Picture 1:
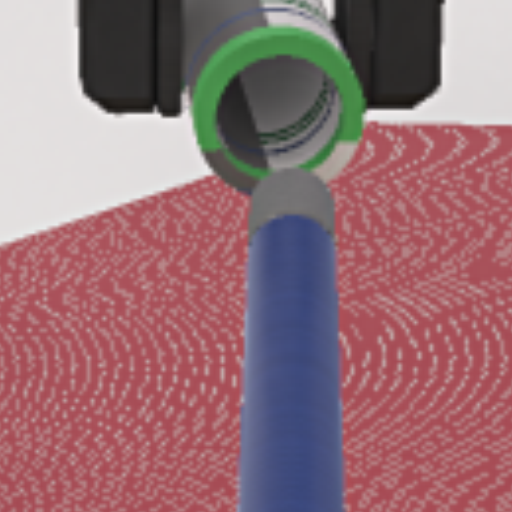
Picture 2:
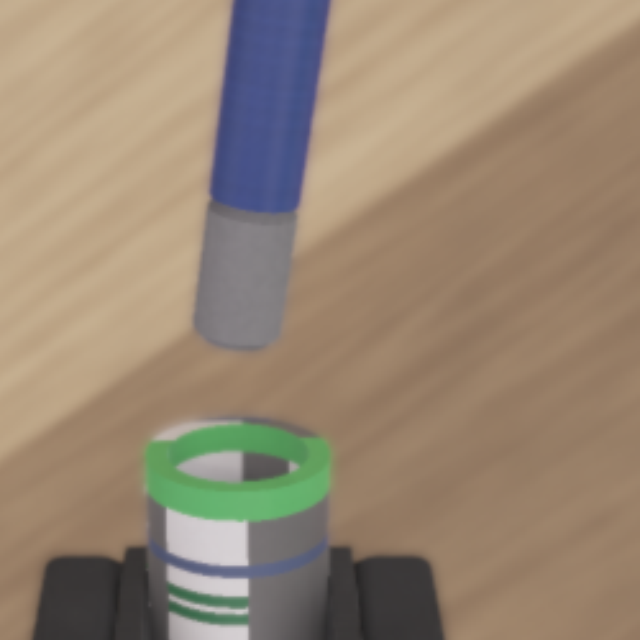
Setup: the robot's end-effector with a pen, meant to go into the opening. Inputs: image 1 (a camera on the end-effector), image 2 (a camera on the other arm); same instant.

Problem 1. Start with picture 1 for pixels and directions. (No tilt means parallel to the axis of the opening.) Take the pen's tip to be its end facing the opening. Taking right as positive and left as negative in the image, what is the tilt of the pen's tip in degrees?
7°
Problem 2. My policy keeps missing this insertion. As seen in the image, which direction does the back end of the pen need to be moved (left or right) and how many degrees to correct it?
Right, 7 degrees
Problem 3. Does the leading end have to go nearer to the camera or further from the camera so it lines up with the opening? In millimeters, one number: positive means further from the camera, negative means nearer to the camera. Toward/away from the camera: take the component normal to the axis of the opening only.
-5
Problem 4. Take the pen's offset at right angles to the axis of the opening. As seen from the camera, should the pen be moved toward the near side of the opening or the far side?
near
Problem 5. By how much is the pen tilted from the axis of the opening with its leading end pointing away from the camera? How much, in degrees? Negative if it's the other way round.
+3
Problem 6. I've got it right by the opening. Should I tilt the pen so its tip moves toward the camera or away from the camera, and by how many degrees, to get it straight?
Tip toward the camera, 3°
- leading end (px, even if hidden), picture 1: (292, 204)
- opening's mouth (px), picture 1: (279, 118)
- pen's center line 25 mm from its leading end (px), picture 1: (291, 315)
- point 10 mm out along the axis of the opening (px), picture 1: (294, 158)
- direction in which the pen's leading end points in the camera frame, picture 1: [0.02, -0.56, 0.83]
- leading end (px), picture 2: (234, 339)
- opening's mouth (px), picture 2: (237, 451)
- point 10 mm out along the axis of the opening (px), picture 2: (237, 341)
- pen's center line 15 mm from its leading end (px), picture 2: (258, 168)
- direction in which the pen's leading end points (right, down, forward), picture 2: [-0.13, 0.88, 0.45]
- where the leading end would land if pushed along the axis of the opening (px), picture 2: (235, 428)
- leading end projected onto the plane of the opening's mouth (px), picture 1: (280, 170)
